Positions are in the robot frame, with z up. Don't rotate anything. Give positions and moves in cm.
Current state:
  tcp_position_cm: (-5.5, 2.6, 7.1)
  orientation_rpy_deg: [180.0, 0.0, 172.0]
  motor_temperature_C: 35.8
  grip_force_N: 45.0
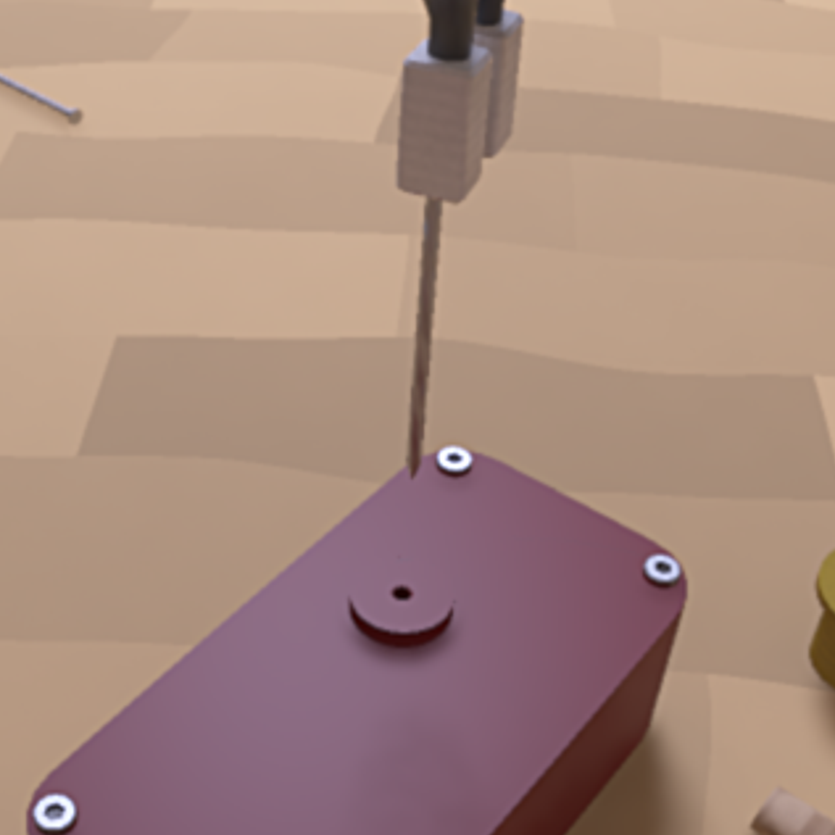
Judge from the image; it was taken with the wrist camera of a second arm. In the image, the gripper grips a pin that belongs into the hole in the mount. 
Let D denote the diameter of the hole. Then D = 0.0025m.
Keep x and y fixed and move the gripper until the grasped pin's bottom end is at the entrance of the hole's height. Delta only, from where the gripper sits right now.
(0.0, 0.0, -2.0)

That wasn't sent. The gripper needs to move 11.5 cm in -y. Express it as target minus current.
(0.0, -11.5, 0.0)
